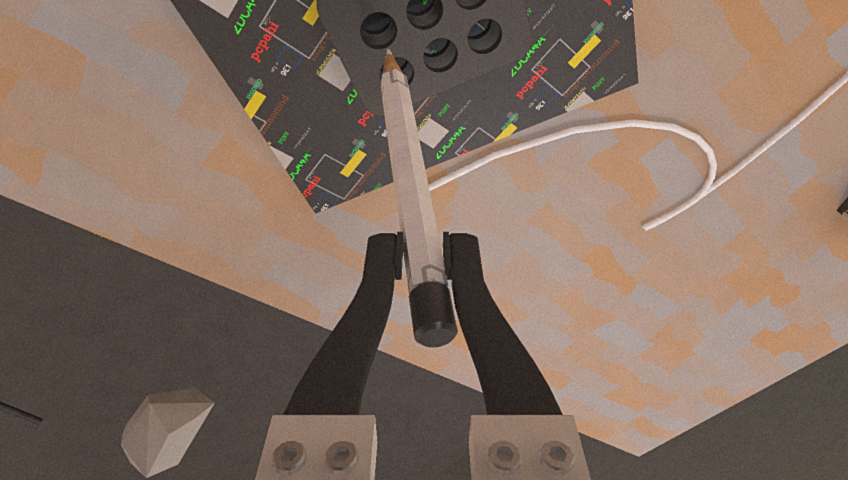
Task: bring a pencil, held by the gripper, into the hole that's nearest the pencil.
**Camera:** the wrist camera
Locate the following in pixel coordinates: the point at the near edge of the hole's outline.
[373, 12]

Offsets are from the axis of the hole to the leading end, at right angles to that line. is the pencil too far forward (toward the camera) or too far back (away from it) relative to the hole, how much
too far back, 5.6 mm

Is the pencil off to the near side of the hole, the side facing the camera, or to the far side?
far

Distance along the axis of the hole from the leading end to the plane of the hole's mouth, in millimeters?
5.6 mm

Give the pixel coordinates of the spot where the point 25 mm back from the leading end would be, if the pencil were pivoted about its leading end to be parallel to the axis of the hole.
[397, 79]

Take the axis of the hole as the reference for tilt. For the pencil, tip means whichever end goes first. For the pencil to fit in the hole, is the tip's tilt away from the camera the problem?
No

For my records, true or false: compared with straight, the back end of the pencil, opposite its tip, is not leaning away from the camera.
False

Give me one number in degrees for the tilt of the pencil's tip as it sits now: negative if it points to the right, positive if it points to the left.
-4°

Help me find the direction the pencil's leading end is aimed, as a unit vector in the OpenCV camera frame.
[-0.13, -0.73, 0.67]

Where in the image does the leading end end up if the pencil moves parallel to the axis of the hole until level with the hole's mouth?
[386, 44]

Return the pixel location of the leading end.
[388, 50]

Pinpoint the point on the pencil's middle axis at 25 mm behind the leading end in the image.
[394, 86]

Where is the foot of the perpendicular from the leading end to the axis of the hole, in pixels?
[380, 36]
